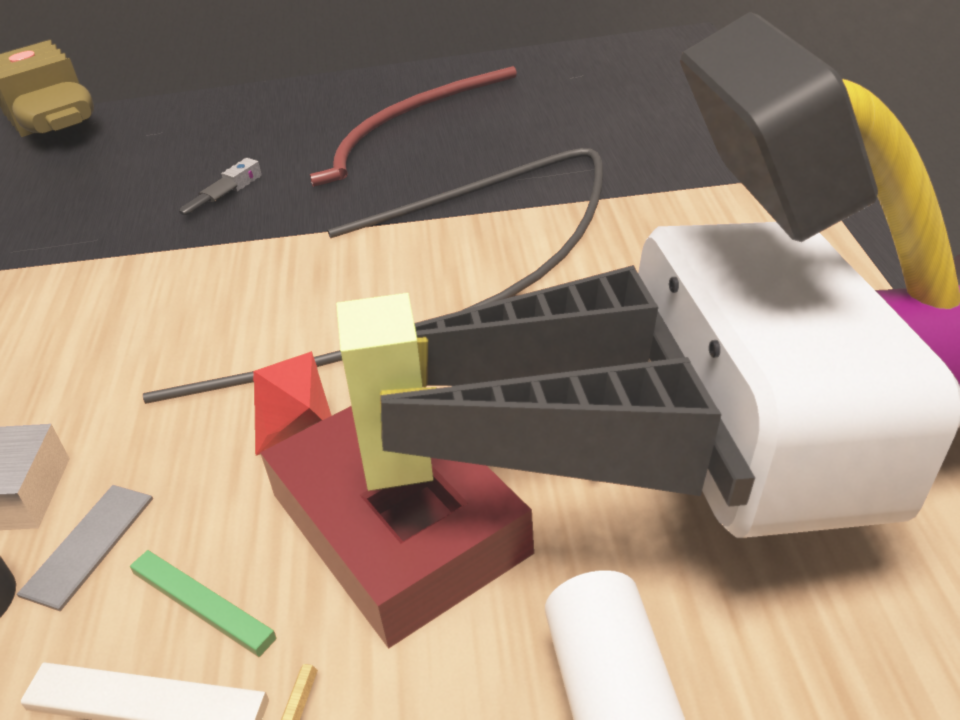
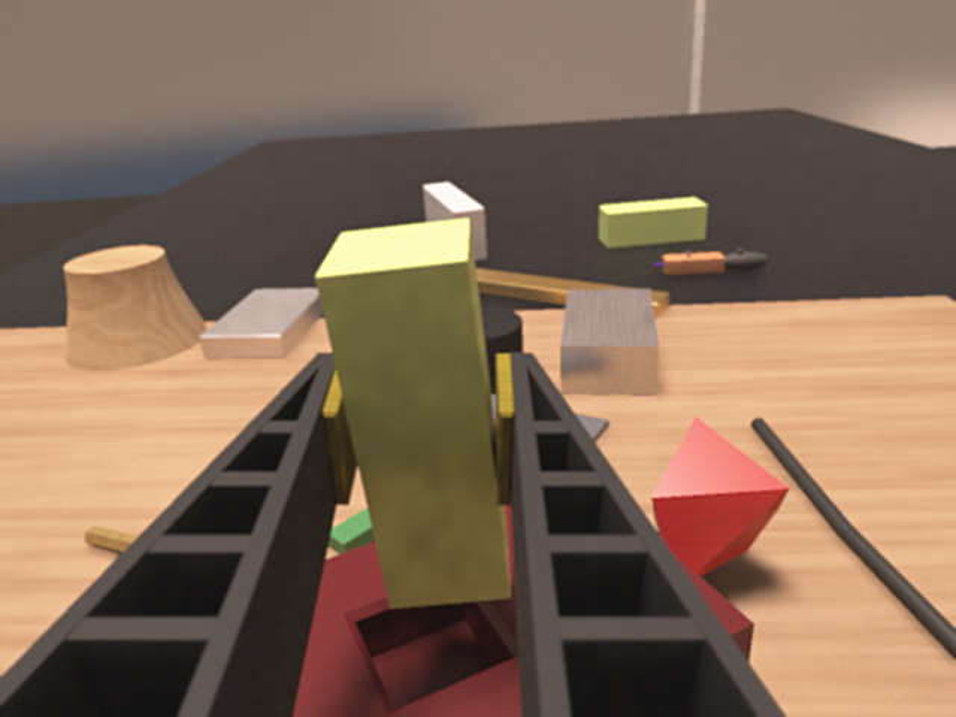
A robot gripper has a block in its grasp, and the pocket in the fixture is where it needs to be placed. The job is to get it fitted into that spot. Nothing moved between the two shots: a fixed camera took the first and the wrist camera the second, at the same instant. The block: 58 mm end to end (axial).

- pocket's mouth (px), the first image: (413, 499)
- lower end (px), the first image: (397, 460)
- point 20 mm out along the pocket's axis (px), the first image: (405, 455)
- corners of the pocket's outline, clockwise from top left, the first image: (365, 495), (423, 462), (461, 502), (402, 538)
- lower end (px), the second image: (452, 562)
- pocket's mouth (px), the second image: (430, 632)
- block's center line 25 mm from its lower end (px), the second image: (432, 442)
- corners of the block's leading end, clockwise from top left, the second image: (402, 530), (506, 520), (511, 598), (390, 609)
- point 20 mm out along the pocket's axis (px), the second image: (419, 543)
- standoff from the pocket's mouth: 13.3 mm
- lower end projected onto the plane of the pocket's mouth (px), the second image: (458, 619)
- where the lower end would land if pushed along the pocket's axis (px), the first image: (402, 489)

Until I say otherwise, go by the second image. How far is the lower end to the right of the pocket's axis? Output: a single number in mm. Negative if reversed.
+5.2

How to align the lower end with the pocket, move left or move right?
left

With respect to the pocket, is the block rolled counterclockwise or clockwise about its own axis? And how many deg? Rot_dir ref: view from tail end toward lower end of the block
26° clockwise

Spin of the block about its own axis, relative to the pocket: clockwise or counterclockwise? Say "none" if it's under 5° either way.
clockwise

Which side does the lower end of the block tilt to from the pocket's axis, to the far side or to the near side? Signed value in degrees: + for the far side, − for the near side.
+1

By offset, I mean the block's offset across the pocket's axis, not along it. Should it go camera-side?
Yes.

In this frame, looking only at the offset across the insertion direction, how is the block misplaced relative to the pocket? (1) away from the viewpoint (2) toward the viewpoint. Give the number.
1

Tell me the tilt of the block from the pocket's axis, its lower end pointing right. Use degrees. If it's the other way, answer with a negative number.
+3

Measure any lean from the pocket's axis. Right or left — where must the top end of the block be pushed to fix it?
It must be pushed to the right.

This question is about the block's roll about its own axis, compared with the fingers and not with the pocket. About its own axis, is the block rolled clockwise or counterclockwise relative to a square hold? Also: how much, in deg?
0°

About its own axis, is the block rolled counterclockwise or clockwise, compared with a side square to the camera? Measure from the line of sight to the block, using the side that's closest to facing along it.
clockwise
